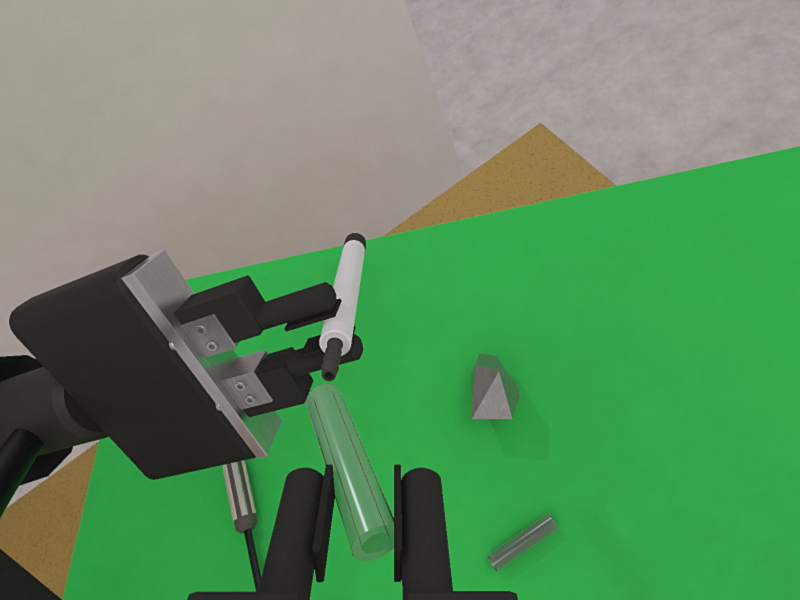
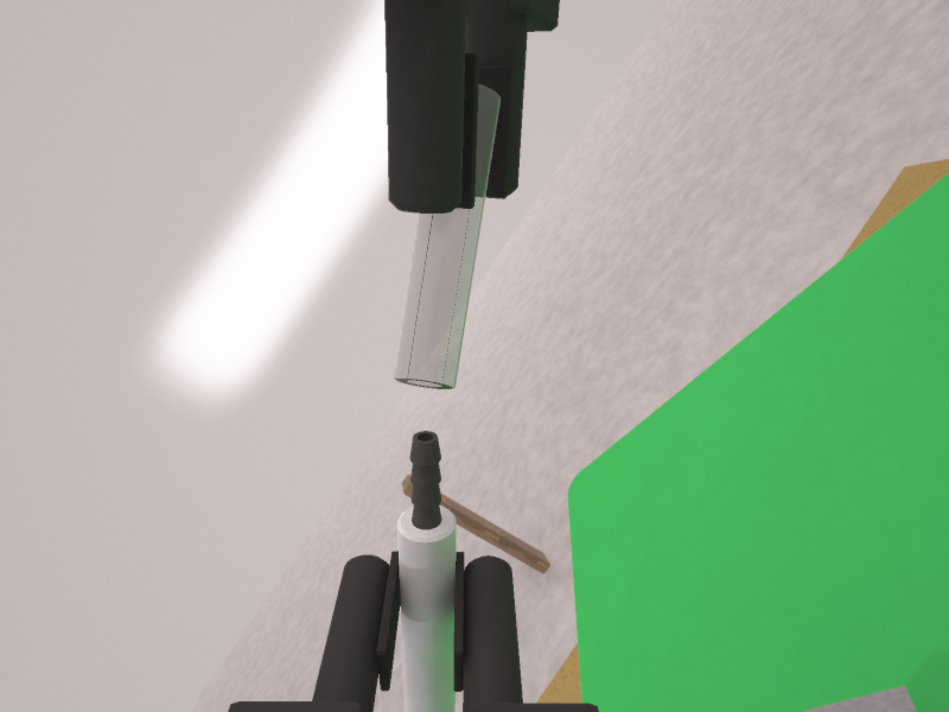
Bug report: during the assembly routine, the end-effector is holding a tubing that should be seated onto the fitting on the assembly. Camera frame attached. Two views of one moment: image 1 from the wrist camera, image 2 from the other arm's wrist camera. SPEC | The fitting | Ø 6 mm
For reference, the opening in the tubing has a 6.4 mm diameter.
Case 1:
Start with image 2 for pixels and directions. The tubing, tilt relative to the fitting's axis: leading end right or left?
Left

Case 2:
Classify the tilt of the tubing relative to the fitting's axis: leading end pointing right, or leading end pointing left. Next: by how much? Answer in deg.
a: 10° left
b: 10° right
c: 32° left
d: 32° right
a

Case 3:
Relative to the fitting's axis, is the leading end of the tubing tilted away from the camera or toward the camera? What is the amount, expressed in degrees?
Toward, 18°

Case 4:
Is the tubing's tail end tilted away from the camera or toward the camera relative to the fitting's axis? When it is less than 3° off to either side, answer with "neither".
Away
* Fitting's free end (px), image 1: [328, 375]
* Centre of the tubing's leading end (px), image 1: [323, 397]
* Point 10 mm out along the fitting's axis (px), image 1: [324, 395]
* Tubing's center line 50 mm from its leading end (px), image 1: [374, 538]
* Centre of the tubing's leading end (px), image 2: [424, 383]
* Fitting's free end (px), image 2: [425, 437]
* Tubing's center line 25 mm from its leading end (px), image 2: [446, 244]
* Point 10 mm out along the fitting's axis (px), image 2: [424, 388]
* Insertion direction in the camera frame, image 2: [-0.01, 0.93, 0.36]
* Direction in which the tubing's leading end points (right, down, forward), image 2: [-0.16, 0.99, 0.04]
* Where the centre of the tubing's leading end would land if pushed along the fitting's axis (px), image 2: [425, 437]
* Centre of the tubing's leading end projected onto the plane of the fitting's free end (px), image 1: [328, 375]
